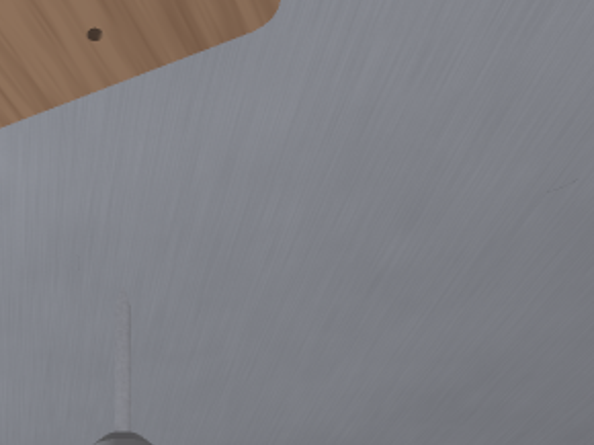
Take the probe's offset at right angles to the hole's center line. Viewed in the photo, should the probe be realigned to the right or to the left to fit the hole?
Left
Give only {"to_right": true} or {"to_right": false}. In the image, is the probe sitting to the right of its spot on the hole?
{"to_right": true}
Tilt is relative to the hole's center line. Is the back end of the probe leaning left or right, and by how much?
Left, 3°
